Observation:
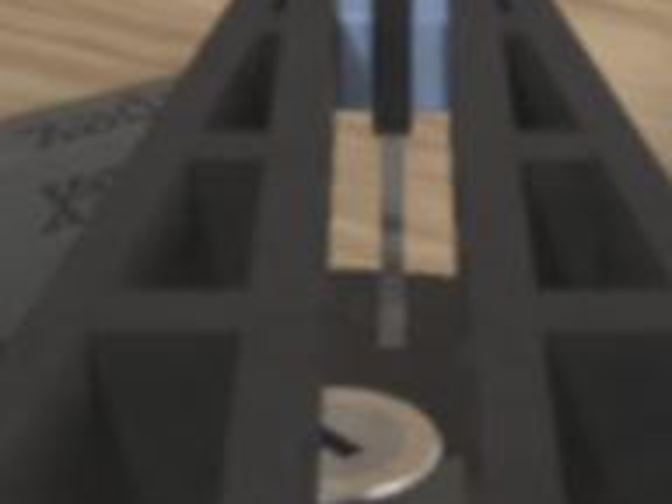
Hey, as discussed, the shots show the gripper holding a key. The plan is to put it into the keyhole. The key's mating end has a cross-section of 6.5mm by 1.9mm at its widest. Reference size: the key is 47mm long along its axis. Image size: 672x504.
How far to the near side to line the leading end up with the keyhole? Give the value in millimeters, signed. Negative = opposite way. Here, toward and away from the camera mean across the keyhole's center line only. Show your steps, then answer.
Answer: Leading end at (392, 339), keyhole at (327, 439)
Gap along the axis ≈ 6.7 mm
Pushed straight in, it lands at (392, 418)
Its miss has a component of 20.0 px to the far side
Scale that way ≈ 6.12 px/mm
Offset = 20.0 / 6.12 = 3.3 mm
=> 3.3
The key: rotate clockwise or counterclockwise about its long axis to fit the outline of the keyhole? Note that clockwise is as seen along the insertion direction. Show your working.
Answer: Across its leading end, its midline runs from (380, 339) to (403, 339)
Matched to the keyhole, that would run from (383, 344) to (400, 335)
So it's rolled about 40° clockwise
=> counterclockwise
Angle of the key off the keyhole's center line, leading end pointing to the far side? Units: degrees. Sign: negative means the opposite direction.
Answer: 10
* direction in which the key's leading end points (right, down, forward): [0.00, 0.95, 0.32]
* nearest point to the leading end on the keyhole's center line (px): (327, 358)
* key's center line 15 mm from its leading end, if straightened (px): (391, 160)
